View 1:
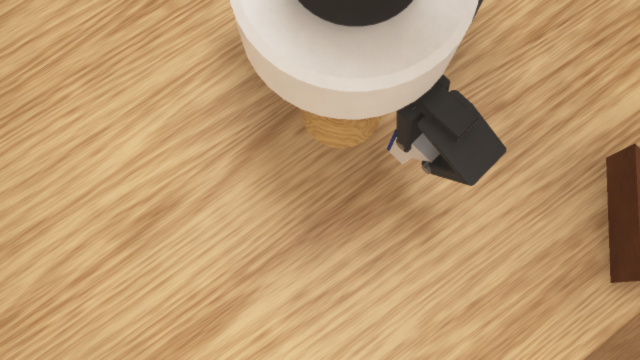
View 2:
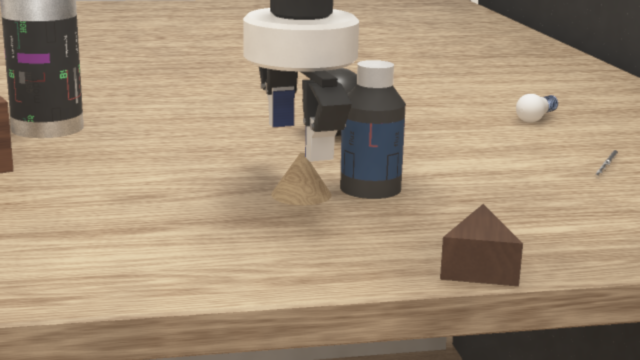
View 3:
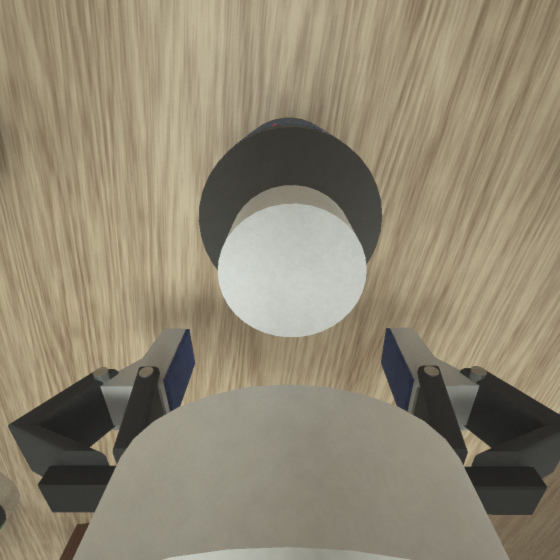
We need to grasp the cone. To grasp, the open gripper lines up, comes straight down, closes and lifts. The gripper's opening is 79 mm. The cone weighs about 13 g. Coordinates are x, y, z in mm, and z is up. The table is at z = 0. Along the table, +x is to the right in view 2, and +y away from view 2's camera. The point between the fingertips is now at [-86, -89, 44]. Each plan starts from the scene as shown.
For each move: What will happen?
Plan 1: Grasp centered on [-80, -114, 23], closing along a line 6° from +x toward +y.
The fingers miss it, and close on air.
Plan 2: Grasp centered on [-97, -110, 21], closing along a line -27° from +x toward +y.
The fingers miss it, and close on air.
